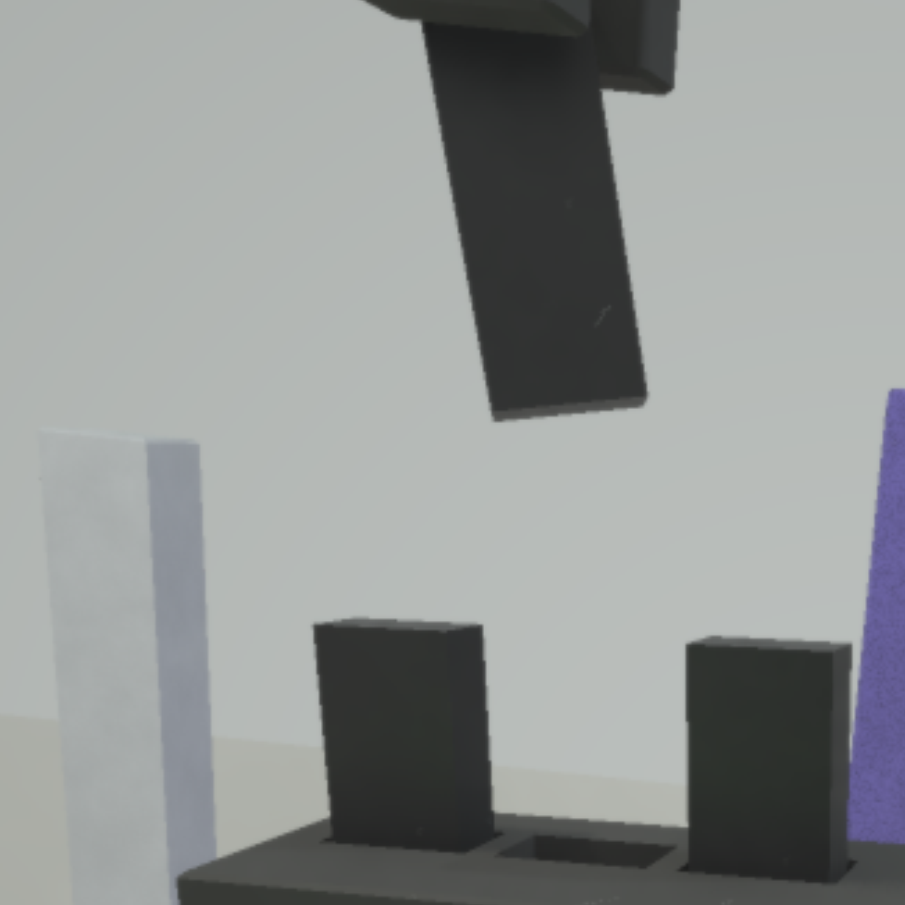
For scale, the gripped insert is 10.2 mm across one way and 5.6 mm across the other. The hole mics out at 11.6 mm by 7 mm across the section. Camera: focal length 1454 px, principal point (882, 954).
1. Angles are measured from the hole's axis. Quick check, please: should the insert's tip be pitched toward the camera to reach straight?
No
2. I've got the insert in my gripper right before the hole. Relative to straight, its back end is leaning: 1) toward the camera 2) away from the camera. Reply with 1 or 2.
2
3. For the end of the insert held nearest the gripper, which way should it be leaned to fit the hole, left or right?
right
